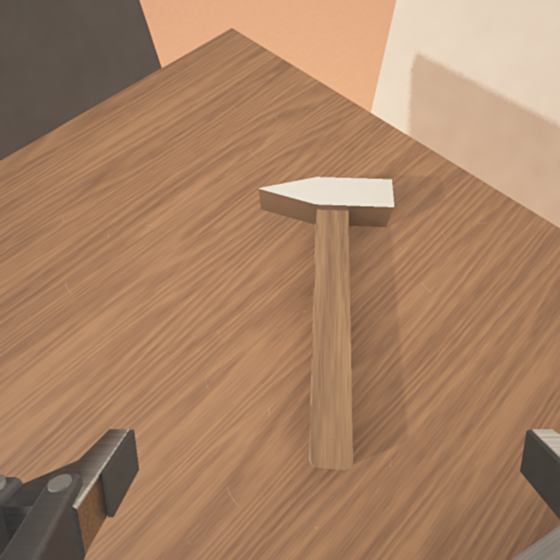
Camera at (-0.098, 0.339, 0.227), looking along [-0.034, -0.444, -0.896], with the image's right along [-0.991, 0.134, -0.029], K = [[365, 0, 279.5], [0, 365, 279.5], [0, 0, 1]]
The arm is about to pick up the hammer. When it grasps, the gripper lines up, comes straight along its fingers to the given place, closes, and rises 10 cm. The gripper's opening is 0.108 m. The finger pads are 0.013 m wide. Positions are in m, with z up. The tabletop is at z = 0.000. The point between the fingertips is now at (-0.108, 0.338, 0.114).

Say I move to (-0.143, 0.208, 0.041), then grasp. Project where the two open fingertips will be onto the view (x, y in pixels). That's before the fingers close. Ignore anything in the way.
(245, 218) and (420, 215)

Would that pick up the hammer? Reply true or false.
false

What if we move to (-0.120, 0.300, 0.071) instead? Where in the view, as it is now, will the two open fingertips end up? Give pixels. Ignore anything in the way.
(205, 354) and (456, 353)

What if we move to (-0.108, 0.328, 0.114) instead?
(138, 413) and (507, 413)

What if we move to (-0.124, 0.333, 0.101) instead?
(201, 427) and (539, 428)

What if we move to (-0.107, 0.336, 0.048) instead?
(190, 450) and (433, 451)
